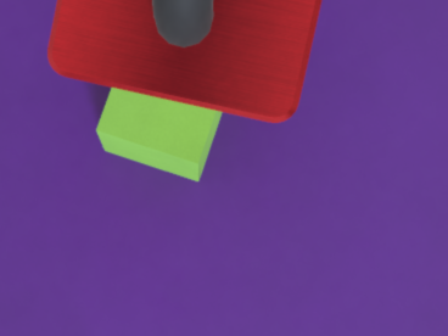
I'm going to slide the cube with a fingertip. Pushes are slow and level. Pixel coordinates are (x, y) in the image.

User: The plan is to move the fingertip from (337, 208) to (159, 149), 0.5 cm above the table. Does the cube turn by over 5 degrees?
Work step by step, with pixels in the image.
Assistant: In the image, it goes mostly left.
The center of mass is at (166, 109). Projected to the push's height, it's at (167, 117).
The push's line passes below the center of mass.
Pushing left, below the center of mass, turns it clockwise.
Answer: Yes.
